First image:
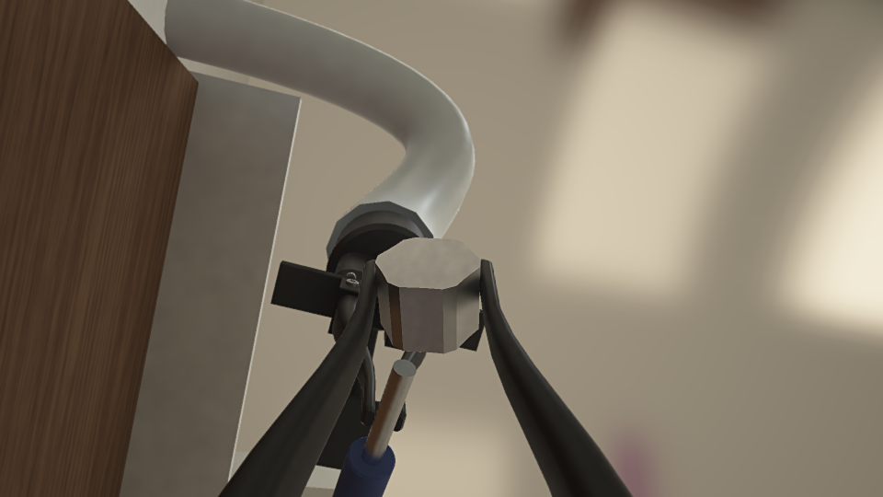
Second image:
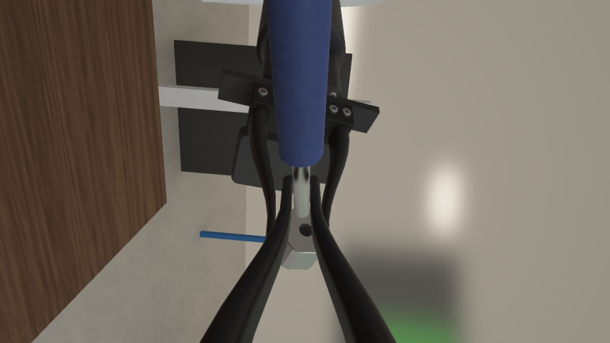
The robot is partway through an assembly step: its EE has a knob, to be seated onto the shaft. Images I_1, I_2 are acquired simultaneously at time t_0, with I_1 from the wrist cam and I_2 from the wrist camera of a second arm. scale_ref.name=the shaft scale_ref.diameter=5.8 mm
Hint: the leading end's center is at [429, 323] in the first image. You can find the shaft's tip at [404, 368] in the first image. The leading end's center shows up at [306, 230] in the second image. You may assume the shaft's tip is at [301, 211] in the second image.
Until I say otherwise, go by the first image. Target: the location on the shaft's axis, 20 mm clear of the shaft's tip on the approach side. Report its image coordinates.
[428, 303]
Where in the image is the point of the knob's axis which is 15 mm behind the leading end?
[428, 266]
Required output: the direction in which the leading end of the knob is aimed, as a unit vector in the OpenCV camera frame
[0.01, 0.87, 0.49]
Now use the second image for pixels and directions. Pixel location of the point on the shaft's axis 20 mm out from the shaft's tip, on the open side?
[302, 236]
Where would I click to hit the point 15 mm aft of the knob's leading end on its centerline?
[295, 246]
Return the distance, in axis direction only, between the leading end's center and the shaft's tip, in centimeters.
1.54 cm
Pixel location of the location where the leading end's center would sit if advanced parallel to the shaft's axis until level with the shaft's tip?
[306, 209]
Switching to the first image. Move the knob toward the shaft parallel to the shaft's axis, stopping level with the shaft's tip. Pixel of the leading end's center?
[411, 371]
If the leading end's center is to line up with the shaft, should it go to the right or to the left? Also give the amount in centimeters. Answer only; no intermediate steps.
Left, 0.18 cm
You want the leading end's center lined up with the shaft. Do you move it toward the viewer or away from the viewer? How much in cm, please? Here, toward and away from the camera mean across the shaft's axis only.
Away, 0.03 cm
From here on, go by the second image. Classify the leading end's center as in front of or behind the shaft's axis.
Behind
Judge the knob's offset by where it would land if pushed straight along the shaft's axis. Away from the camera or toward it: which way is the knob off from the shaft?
away
